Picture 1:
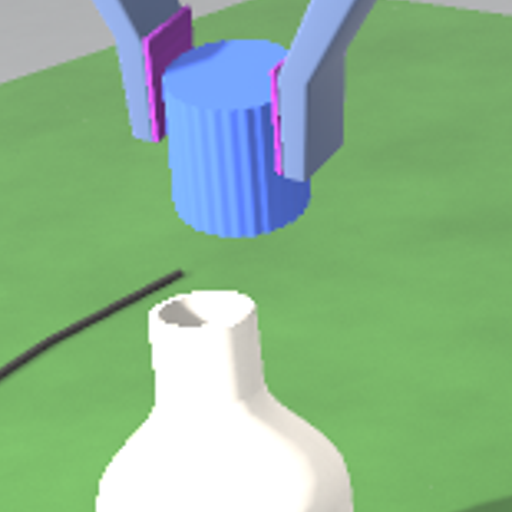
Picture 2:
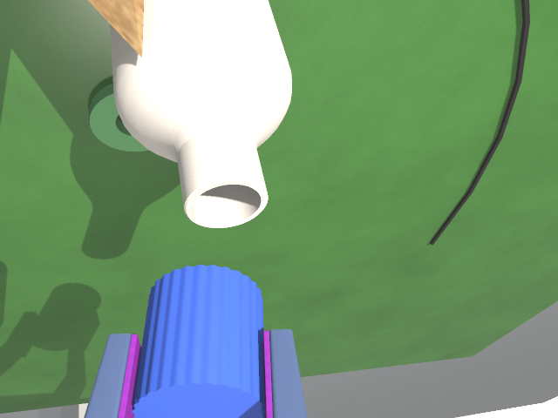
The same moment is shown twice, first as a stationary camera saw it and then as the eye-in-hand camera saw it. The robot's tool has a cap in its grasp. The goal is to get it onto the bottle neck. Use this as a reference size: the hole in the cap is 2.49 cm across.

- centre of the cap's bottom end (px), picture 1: [242, 198]
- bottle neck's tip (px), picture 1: [201, 309]
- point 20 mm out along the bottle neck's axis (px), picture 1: [190, 221]
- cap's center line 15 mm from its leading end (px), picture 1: [237, 137]
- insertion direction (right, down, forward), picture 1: [0.10, 0.92, 0.37]
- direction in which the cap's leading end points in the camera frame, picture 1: [0.06, 0.81, 0.59]
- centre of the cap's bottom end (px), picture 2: [206, 300]
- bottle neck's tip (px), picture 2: [226, 205]
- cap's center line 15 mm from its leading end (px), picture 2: [203, 352]
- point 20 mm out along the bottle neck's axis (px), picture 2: [239, 270]
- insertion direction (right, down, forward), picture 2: [-0.20, -0.82, 0.54]
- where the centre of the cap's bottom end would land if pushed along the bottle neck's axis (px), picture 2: [195, 224]
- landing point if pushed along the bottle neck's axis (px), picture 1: [254, 303]
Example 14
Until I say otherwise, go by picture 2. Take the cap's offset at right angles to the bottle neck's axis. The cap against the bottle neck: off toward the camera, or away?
away
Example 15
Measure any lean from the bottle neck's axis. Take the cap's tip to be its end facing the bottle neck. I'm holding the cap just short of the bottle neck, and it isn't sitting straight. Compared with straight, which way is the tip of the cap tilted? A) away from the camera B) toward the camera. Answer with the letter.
A
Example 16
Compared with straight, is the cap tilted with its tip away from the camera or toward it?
It's tilted with its tip away from the camera.
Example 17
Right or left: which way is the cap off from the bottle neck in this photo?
It's off to the left.
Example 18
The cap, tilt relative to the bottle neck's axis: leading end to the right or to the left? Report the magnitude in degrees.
9° right
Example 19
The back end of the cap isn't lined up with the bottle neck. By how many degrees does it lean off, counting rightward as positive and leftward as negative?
-9°
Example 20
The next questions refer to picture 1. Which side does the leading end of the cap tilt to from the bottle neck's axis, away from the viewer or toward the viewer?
away
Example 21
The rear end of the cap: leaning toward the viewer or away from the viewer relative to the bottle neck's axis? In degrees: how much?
14° toward
